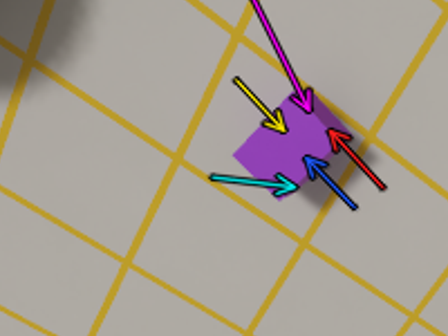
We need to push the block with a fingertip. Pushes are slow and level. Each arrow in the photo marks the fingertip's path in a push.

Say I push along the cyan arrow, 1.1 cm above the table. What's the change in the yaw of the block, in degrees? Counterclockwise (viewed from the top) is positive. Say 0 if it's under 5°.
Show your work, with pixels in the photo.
The push goes from [212, 177] to [294, 187].
In the photo, it goes mostly right.
The center of mass is at [294, 145].
The push's line passes below the center of mass.
Pushing right, below the center of mass, turns it counterclockwise.
Answer: 21
